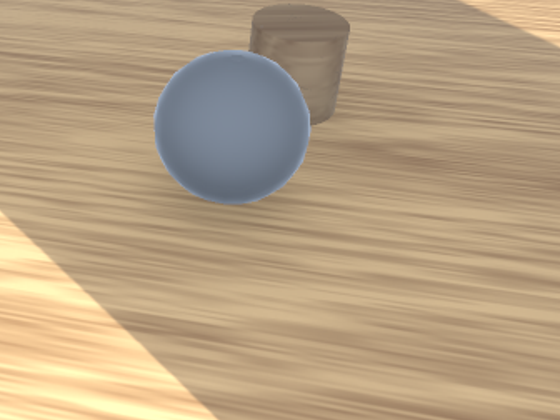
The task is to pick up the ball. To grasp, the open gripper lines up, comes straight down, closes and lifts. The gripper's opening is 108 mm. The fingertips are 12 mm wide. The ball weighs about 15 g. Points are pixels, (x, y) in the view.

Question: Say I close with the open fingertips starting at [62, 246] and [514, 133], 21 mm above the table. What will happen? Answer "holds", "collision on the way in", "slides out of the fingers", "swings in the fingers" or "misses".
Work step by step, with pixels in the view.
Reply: Way in: clear.
Between the pads: nothing. They close 6 mm to the side of it.
Answer: misses
